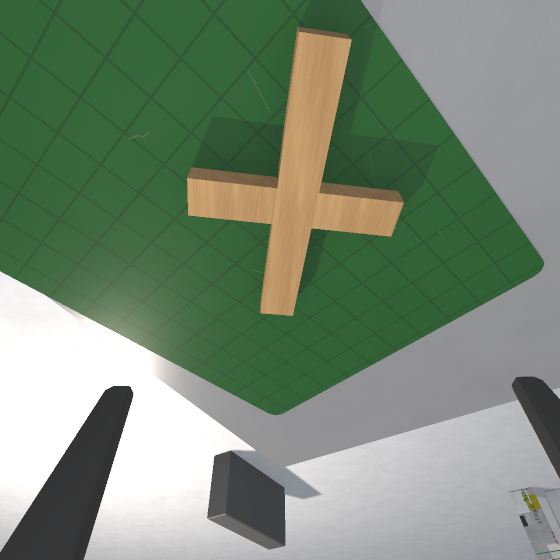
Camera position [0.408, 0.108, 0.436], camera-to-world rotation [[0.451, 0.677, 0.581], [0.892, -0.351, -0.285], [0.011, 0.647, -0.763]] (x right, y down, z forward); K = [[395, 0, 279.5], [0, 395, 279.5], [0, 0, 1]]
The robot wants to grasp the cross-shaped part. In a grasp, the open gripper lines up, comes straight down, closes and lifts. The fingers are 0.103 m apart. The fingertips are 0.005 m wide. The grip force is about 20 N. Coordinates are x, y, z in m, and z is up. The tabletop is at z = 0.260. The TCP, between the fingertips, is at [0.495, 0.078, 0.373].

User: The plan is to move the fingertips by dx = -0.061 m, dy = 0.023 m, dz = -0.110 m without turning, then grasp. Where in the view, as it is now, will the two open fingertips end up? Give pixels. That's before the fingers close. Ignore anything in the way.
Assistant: [152, 38] and [426, 30]

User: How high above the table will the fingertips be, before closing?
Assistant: 0.003 m

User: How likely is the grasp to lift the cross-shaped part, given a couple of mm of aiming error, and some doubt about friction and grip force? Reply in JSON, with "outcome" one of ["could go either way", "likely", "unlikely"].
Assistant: {"outcome": "could go either way"}

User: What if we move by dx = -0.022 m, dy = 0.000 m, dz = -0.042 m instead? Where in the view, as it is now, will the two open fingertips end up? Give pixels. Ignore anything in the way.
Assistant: [120, 241] and [445, 233]
